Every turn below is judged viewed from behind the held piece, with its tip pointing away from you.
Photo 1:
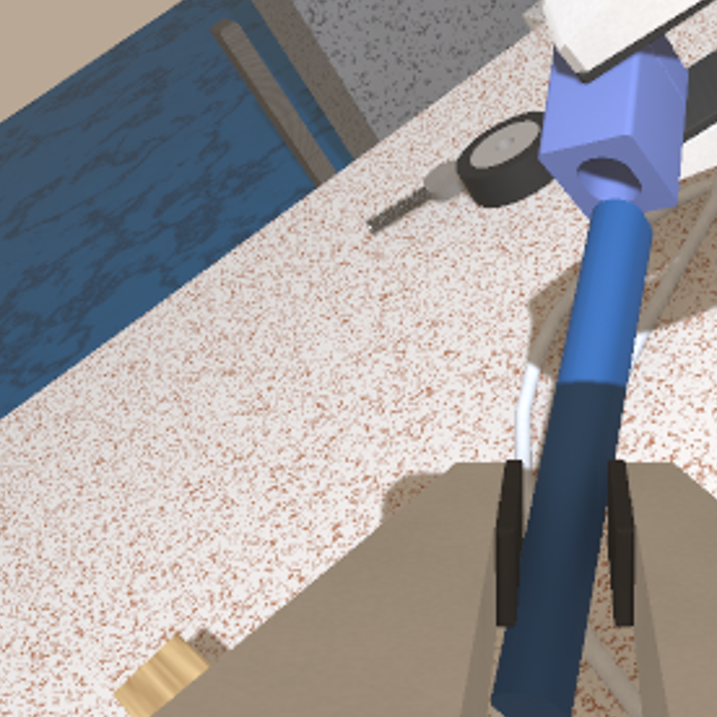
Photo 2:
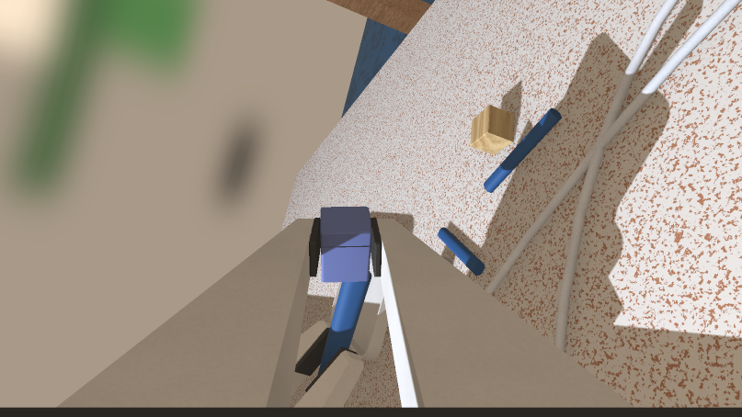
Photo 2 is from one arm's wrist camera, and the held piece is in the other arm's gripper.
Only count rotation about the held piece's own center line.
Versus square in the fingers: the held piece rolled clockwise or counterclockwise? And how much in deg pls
26° counterclockwise

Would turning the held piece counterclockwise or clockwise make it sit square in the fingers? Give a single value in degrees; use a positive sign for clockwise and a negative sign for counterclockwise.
26

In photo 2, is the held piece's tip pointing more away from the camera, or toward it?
toward
